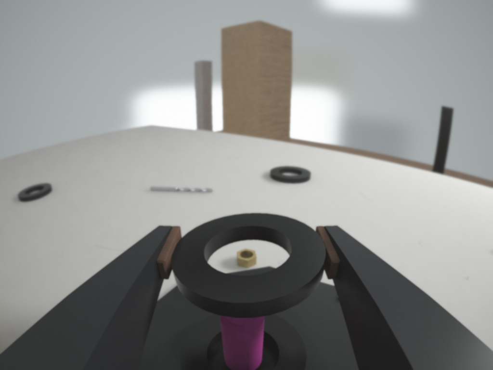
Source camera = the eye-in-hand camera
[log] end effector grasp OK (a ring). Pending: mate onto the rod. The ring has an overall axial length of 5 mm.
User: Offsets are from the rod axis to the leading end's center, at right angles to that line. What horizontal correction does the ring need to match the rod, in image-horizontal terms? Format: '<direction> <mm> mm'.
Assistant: left 2.0 mm
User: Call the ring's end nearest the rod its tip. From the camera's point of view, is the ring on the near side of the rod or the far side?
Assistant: The far side.
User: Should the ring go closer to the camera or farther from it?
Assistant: Closer
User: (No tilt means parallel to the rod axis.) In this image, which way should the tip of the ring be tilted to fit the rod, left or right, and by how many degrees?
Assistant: Left, 4 degrees
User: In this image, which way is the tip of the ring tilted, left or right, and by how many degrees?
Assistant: Right, 4 degrees
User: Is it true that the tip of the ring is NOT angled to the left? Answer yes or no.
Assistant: yes
